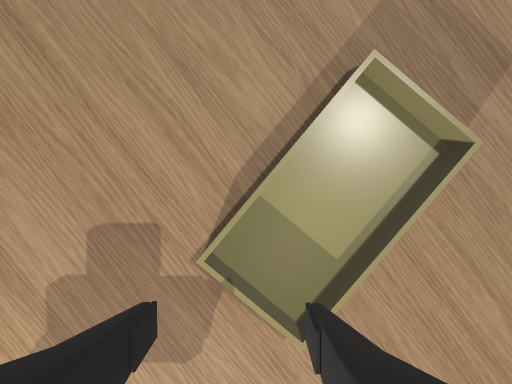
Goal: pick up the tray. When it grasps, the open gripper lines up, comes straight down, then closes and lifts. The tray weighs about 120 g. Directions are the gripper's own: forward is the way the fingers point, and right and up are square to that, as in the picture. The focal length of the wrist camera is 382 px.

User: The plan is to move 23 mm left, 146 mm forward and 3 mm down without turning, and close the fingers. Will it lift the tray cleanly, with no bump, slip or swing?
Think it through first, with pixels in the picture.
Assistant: Open fingertips: (180, 247) and (250, 248)
Their height above the table: 19 mm
Way in: clear.
The fingers overlap it by 19 mm from their tips.
Width at the pads: 14 mm
Once gripped, the pads press on it head-on.
Weight: about 120 g
Center of mass: (331, 200), 96 mm horizontally from the middle of where it's gripped
The pads can hold that.
Answer: Yes.

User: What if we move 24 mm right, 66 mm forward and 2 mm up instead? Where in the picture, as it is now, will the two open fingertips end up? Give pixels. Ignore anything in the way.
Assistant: (236, 267) and (335, 268)

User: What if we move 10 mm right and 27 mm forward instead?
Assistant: (198, 294) and (321, 295)

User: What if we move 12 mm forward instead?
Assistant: (165, 307) and (301, 308)

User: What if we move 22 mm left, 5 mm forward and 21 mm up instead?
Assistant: (100, 255) and (243, 256)
